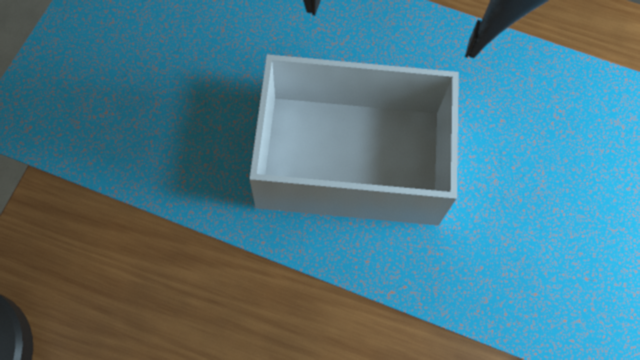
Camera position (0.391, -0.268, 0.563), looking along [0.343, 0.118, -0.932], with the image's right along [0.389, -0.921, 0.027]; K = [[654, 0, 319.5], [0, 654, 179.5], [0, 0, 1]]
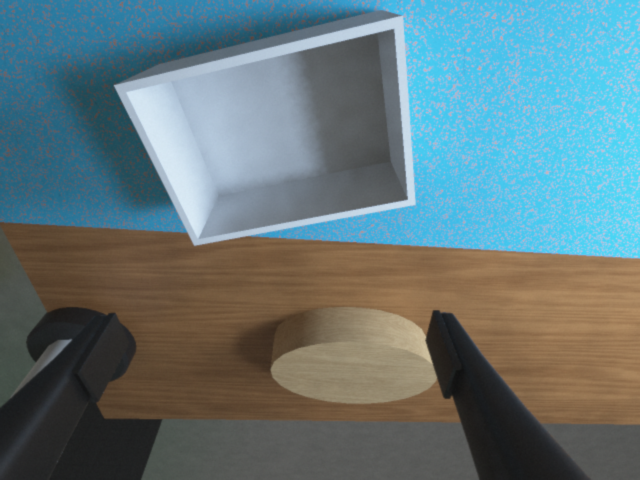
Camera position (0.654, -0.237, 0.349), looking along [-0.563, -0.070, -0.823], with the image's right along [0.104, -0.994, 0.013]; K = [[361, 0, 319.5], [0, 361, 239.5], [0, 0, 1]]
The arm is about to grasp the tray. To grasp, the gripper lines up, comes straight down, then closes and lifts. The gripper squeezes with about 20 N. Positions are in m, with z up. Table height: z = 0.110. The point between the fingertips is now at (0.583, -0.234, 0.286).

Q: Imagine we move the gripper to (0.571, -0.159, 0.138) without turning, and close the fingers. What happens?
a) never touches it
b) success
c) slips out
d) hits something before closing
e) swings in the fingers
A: b
